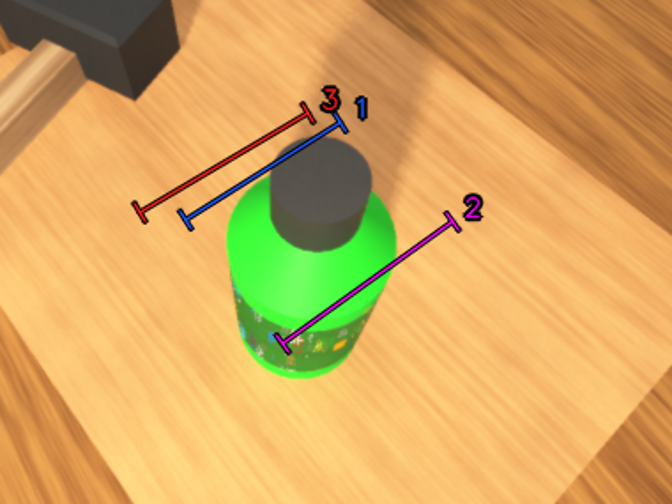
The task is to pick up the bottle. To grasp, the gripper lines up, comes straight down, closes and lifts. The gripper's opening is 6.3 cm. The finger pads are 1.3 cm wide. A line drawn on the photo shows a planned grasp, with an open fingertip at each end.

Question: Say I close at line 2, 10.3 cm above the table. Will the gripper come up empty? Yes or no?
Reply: Yes
